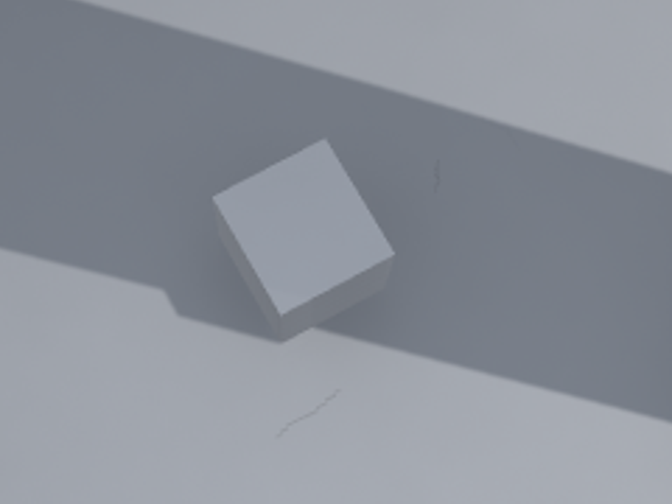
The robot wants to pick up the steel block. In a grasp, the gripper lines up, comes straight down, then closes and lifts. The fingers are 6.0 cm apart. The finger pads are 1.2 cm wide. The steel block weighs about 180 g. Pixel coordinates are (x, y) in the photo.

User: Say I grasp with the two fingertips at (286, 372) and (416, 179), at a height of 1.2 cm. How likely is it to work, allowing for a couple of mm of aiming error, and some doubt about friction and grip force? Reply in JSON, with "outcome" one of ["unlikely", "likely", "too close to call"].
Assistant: {"outcome": "too close to call"}
